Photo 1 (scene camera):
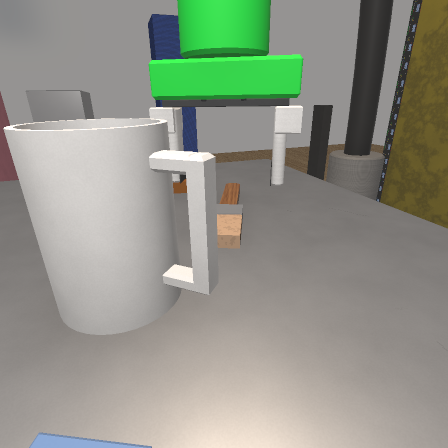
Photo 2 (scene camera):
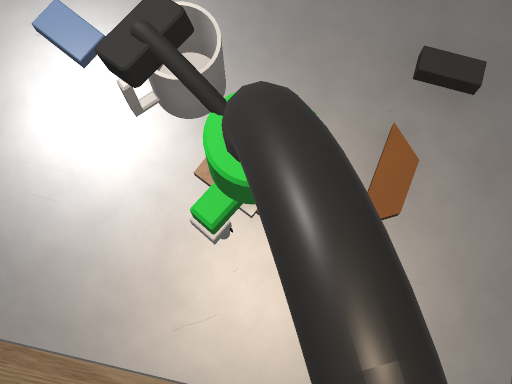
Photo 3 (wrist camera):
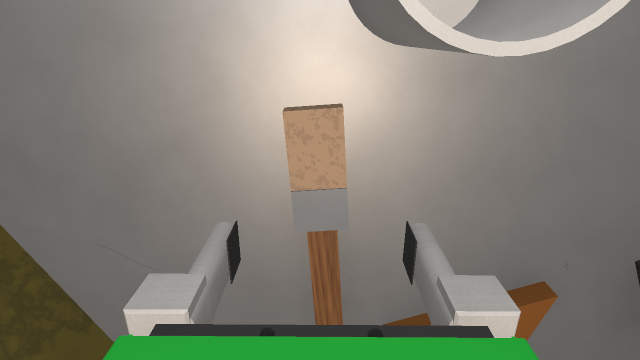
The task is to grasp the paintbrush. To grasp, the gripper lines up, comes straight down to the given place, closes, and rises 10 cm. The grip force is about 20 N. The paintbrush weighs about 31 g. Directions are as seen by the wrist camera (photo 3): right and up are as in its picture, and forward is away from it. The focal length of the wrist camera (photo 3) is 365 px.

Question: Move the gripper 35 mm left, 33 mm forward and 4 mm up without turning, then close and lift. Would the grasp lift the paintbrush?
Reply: No

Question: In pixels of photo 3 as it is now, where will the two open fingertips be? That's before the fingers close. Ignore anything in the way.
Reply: (193, 224) and (333, 224)

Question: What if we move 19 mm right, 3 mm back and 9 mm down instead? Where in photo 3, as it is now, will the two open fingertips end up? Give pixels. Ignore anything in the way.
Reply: (274, 258) and (442, 259)

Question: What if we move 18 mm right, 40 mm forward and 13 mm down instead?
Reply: (283, 250) and (419, 251)

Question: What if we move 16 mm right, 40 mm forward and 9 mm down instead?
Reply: (279, 244) and (414, 244)

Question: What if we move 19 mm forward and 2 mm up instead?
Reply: (247, 231) and (396, 232)
